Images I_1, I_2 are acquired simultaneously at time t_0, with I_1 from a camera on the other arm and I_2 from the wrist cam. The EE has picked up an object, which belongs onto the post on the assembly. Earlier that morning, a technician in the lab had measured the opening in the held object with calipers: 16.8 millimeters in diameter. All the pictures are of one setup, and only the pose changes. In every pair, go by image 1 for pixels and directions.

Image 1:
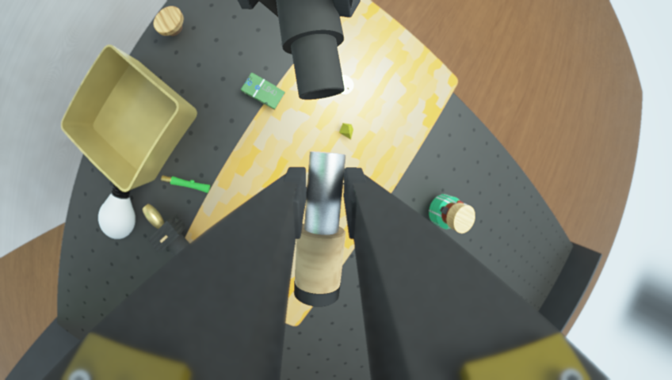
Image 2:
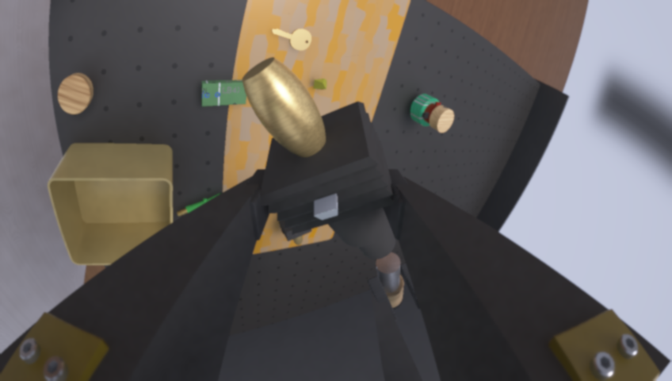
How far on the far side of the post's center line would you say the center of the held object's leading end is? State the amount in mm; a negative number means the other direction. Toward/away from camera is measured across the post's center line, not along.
1.7
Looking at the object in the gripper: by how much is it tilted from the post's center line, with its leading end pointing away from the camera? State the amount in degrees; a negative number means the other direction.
-1
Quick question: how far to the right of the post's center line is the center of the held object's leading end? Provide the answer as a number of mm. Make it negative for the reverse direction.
-4.7
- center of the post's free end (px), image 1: (327, 152)
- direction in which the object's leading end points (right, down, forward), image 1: [0.16, 0.97, 0.15]

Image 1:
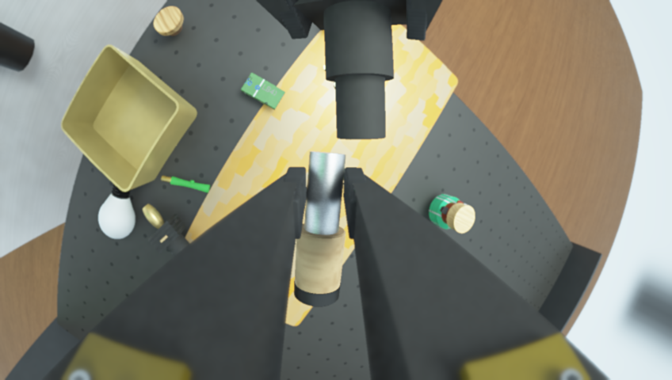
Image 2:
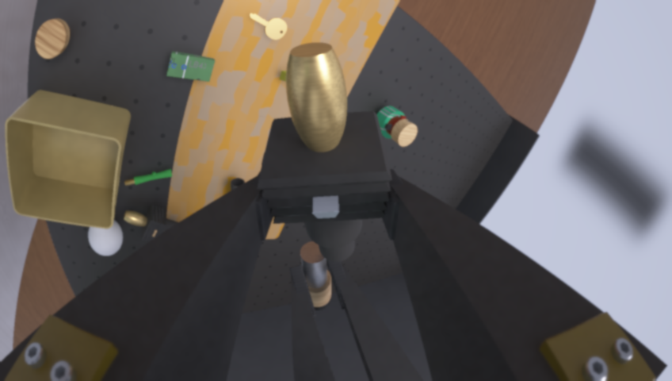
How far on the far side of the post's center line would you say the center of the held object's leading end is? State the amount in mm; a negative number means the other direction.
-3.5
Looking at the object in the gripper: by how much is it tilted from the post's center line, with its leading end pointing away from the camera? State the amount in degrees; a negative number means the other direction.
6
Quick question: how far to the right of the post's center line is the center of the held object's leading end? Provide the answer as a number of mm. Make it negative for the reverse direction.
13.3
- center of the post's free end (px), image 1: (327, 152)
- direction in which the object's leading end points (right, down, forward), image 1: [0.03, 0.96, 0.27]

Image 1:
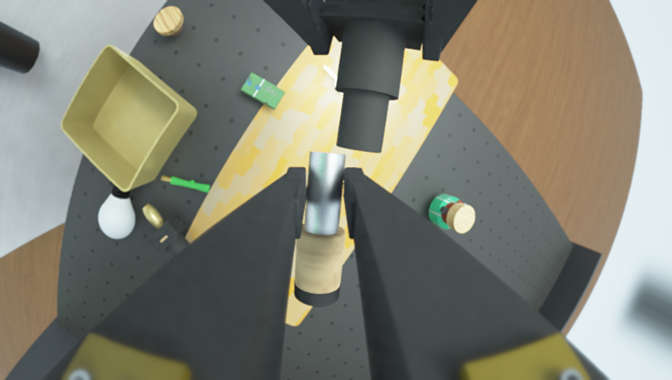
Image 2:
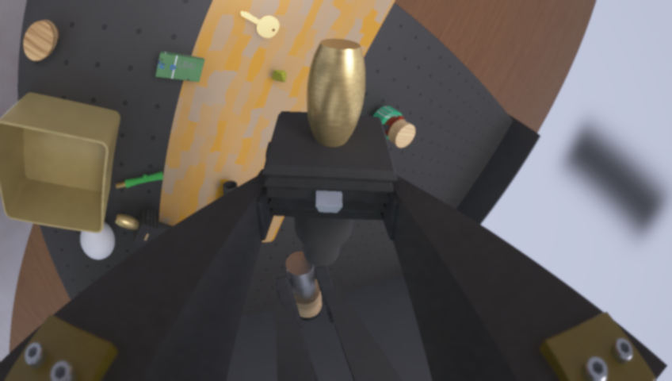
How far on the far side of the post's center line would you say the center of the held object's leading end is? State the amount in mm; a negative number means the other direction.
4.0
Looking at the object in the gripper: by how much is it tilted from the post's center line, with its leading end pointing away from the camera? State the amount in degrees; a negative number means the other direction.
4
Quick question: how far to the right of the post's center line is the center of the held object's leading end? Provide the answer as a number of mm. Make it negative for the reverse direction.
13.1
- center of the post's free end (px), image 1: (327, 152)
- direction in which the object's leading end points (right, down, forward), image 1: [-0.14, 0.96, 0.24]
